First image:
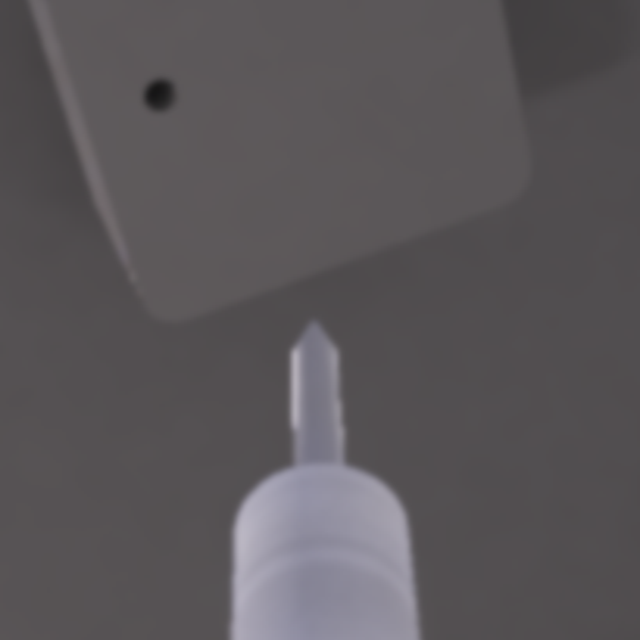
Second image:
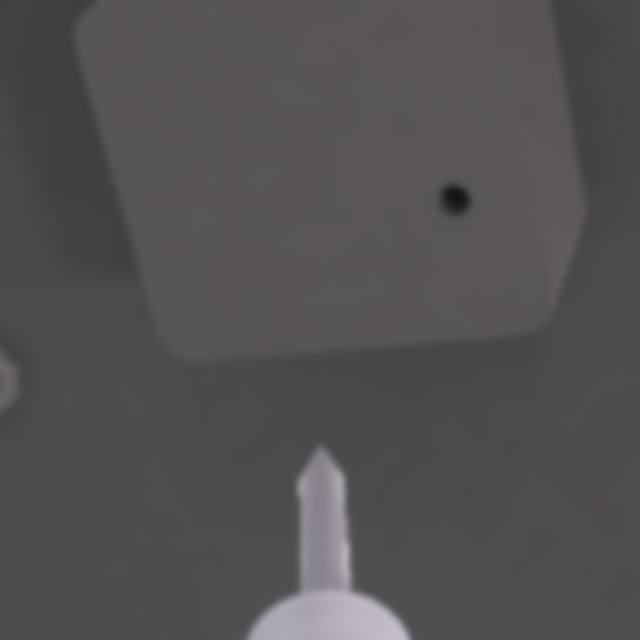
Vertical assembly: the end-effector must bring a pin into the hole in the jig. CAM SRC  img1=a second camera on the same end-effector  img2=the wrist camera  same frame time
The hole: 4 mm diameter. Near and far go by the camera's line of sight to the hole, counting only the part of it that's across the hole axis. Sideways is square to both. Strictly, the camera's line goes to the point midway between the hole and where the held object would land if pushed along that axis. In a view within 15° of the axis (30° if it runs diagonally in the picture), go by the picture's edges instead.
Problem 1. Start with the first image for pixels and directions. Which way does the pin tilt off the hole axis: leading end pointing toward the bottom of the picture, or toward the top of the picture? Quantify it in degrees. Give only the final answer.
Up, 1°

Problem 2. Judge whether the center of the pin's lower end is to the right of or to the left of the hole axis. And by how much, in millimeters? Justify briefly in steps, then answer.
Leading end at (313, 323), hole at (160, 95)
Gap along the axis ≈ 56.1 mm
Pushed straight in, it lands at (164, 89)
Its miss has a component of 4.3 px right
Scale that way ≈ 8.65 px/mm
Offset = 4.3 / 8.65 = 0.5 mm
=> Right, 0.5 mm

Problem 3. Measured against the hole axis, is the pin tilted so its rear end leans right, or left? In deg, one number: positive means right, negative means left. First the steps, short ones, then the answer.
Leading end at (313, 323)
30 mm back along its center line: (321, 533)
If it were straight, that would be at (438, 519)
The difference has a component of 112.9 px left
At about 13.32 px/mm, that's 112.9 / 13.32 = 8.5 mm
Its rear end leans asin(8.5 / 30) = 16° that way, so its leading end points right
=> -16

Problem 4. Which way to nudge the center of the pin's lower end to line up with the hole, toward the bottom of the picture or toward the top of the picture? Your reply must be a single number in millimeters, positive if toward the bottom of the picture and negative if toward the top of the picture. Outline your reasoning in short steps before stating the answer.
Leading end at (313, 323), hole at (160, 95)
Gap along the axis ≈ 56.1 mm
Pushed straight in, it lands at (164, 89)
Its miss has a component of 5.8 px toward the top of the picture
Scale that way ≈ 8.16 px/mm
Offset = 5.8 / 8.16 = 0.7 mm
=> 0.7
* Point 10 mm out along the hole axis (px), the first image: (181, 129)
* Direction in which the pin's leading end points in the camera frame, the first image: [0.02, -0.45, 0.89]
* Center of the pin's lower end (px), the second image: (320, 449)
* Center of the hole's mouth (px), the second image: (454, 200)
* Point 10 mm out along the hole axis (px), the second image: (435, 235)
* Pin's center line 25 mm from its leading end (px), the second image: (326, 617)
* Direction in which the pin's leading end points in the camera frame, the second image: [0.02, -0.45, 0.89]
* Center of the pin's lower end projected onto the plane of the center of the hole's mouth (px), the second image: (449, 206)
